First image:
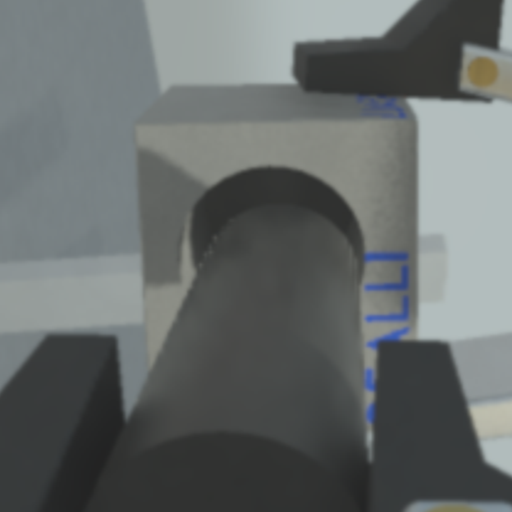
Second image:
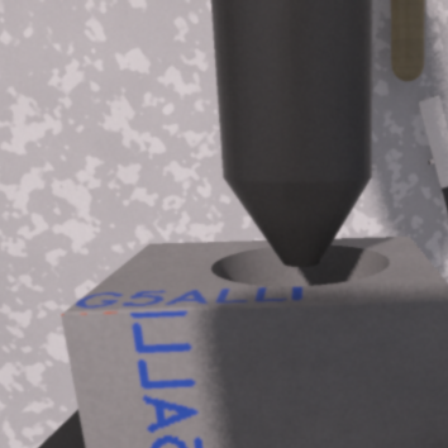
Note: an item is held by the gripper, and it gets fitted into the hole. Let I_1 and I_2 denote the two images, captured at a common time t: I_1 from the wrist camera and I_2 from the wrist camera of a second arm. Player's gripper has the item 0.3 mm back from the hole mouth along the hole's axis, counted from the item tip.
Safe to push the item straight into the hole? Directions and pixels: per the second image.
Yes. It's lined up and straight, so push it straight in.
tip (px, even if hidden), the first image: [284, 257]
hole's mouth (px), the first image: [272, 257]
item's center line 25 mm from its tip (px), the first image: [273, 314]
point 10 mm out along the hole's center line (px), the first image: [269, 279]
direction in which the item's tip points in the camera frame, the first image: [-0.05, -0.19, 0.98]
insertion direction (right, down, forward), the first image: [-0.07, -0.20, 0.98]
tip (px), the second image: [301, 263]
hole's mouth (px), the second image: [301, 262]
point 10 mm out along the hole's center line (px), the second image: [298, 189]
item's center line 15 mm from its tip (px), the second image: [297, 149]
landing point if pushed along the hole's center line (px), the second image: [301, 265]
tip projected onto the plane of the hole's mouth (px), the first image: [284, 257]
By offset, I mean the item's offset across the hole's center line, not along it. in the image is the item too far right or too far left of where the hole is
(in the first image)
too far right
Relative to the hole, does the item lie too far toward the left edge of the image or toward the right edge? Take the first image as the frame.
It lies too far toward the right edge.
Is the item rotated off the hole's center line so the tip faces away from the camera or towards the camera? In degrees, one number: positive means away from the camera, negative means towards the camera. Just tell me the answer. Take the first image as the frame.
1
